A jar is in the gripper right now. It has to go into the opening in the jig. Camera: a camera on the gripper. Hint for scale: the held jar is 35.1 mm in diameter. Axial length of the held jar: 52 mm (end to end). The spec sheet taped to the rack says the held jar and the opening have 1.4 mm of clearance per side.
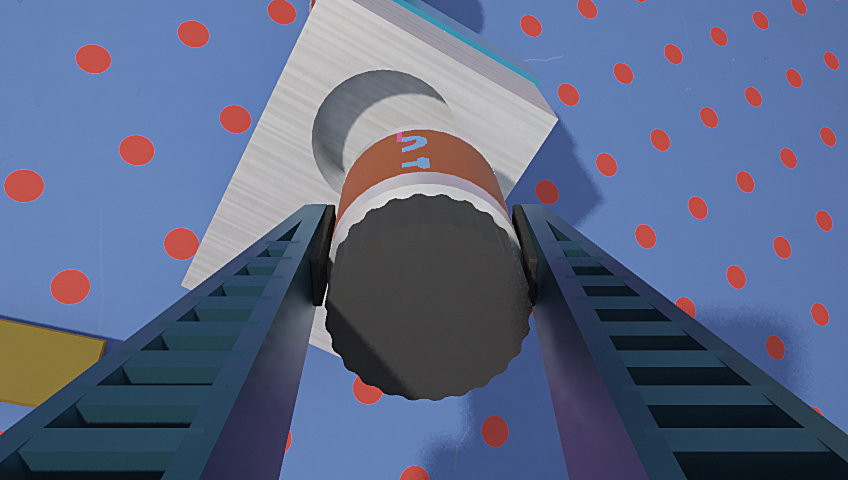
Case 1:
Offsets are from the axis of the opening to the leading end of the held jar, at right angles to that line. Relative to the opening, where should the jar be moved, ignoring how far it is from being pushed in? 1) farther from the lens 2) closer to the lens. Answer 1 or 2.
2
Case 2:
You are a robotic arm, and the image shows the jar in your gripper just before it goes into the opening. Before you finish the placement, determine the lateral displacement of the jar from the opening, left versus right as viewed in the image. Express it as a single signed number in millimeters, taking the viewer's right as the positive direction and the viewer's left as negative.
+9.2 mm
